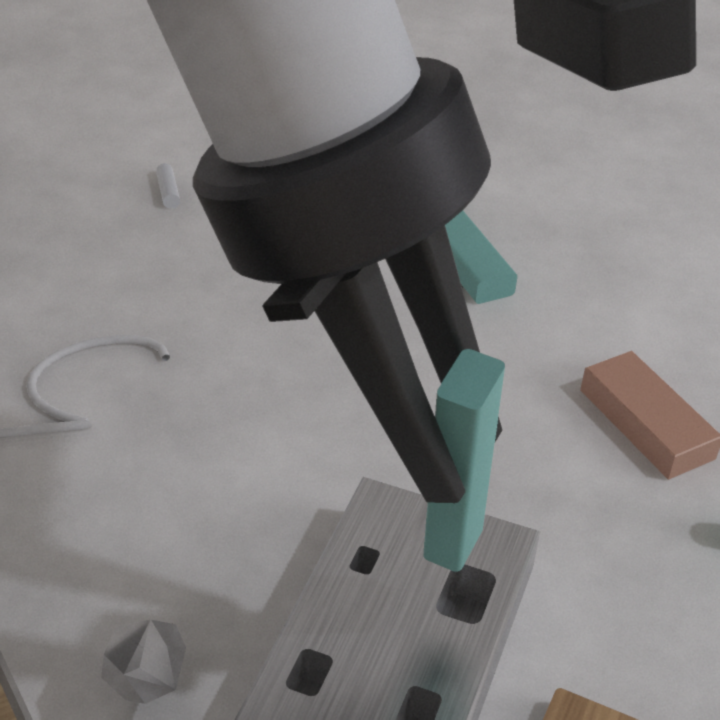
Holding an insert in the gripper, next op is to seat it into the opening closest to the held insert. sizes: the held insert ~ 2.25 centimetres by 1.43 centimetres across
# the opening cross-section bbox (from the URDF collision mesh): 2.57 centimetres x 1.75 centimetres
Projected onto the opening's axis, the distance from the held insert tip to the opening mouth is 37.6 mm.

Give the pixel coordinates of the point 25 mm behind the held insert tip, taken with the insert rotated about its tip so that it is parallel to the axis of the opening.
(459, 492)

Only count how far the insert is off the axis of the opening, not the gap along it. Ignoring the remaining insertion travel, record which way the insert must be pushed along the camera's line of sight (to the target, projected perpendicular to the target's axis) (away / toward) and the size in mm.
Away, 8.9 mm

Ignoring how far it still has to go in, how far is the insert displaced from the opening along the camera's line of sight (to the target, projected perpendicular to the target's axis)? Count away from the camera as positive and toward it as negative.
-8.9 mm

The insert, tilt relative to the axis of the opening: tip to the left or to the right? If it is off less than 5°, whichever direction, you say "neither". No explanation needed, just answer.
neither

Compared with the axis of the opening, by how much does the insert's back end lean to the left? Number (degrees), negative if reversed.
1

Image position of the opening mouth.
(466, 593)

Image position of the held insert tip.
(453, 541)

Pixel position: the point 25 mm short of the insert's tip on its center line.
(458, 496)

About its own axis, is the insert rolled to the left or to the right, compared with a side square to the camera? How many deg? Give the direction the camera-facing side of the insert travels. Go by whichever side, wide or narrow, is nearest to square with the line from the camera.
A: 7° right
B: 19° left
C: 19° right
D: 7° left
B

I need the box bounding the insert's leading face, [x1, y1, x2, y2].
[420, 510, 485, 573]

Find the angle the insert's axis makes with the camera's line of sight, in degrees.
36°

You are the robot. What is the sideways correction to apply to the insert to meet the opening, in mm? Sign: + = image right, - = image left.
+7.2 mm

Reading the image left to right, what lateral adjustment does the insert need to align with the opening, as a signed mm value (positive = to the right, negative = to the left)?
+7.2 mm

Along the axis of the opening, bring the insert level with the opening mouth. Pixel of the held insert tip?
(444, 609)

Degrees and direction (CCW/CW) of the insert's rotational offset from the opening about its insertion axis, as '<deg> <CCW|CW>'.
6 CW

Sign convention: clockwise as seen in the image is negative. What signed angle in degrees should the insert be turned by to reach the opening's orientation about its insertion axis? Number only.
6

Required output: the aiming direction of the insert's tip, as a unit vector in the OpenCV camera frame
[-0.01, 0.70, 0.72]

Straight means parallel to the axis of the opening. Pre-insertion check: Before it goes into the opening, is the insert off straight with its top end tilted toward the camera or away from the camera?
Its top end is tilted 5° toward the camera.
